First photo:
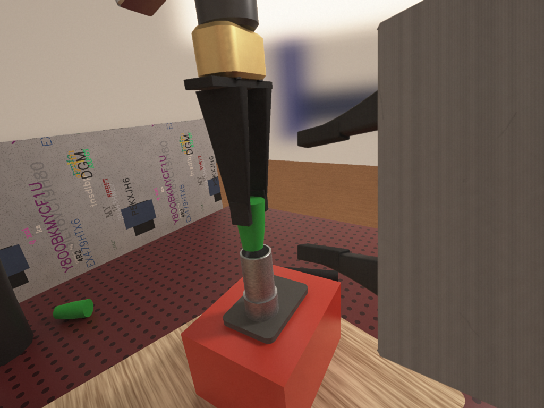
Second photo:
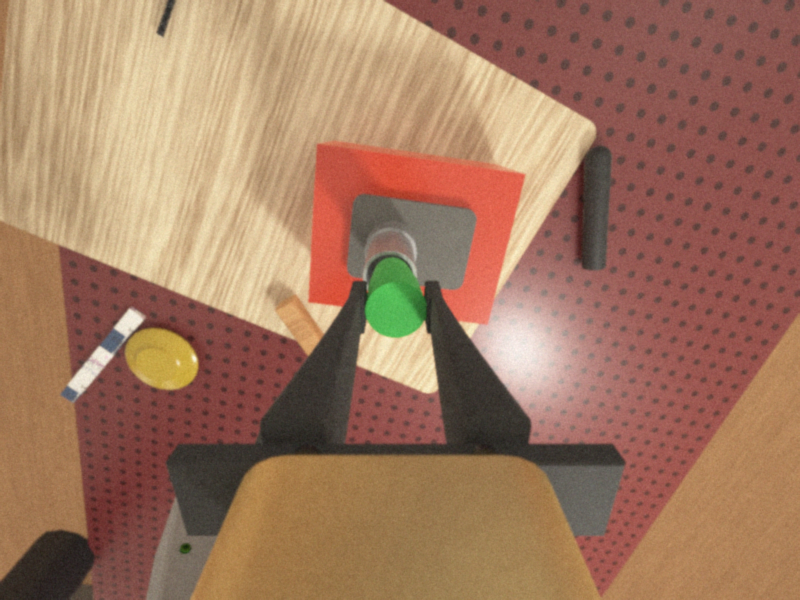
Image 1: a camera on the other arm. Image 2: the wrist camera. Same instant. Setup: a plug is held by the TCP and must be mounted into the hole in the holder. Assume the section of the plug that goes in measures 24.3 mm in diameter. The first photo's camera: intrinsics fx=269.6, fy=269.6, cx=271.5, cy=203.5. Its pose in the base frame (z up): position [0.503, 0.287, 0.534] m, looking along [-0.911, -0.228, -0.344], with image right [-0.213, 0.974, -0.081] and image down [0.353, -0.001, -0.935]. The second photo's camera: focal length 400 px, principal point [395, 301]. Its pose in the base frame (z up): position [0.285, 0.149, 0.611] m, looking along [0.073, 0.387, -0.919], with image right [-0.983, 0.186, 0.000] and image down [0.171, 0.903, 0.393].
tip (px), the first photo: [252, 246]
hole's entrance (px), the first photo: [255, 251]
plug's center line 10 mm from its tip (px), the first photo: [252, 236]
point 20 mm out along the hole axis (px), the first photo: [253, 230]
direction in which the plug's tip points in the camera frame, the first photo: [0.04, 0.95, 0.31]
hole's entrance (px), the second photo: [389, 277]
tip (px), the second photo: [391, 274]
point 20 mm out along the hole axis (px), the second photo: [389, 291]
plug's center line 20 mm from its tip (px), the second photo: [393, 289]
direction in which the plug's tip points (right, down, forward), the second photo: [-0.05, -0.41, 0.91]
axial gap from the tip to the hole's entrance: 3.4 mm
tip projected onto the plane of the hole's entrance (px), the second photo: [391, 272]
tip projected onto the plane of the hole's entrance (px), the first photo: [253, 250]

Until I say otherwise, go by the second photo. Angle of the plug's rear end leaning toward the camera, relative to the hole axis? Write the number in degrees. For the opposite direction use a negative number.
-1

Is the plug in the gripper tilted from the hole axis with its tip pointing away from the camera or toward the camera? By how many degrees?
toward, 1 degree

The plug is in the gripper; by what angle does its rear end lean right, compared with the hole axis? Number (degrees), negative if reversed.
+3

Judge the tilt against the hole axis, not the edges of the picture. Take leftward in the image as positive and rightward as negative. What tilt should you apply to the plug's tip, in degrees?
-3°

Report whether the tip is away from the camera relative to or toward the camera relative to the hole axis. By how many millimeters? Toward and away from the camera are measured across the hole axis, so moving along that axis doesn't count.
toward, 2.7 mm

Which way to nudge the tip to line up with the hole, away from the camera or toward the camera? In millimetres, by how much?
away, 2.7 mm

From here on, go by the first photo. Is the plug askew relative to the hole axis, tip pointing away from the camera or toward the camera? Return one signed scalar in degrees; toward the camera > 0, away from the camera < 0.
+2
